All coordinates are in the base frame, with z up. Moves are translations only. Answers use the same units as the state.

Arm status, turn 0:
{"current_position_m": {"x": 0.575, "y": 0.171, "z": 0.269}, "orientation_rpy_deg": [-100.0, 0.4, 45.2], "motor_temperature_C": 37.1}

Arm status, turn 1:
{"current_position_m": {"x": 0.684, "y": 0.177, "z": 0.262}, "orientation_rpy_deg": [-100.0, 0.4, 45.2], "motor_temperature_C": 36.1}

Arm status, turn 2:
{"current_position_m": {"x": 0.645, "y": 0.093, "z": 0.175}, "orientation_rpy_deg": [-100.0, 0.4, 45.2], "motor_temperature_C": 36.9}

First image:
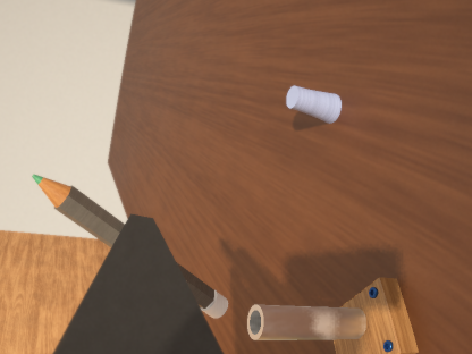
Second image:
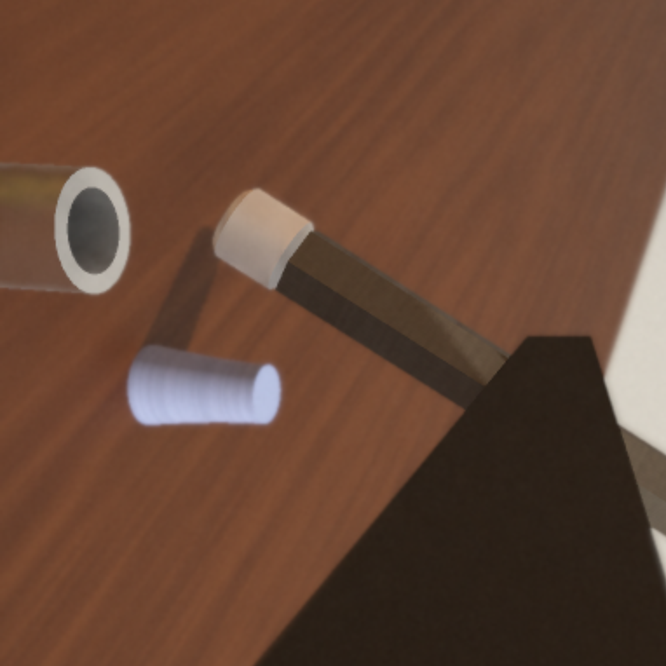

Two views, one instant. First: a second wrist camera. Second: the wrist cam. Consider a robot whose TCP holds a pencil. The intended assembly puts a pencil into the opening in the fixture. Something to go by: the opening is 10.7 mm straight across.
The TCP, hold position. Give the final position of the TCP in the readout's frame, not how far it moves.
{"x": 0.645, "y": 0.093, "z": 0.175}

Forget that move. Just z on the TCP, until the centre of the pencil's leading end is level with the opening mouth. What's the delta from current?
{"x": 0.000, "y": 0.000, "z": -0.014}

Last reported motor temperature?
36.9 C
